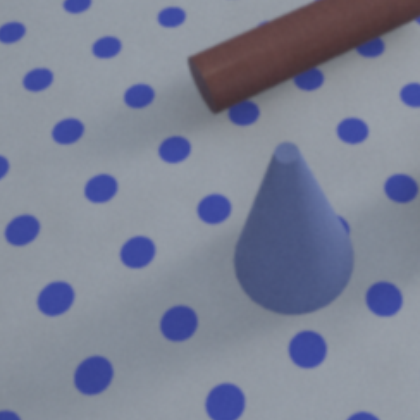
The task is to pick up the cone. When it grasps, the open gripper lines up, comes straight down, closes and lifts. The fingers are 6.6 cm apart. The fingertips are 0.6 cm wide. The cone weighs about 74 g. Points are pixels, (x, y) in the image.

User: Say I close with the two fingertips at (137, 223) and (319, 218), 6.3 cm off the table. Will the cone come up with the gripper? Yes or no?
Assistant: No
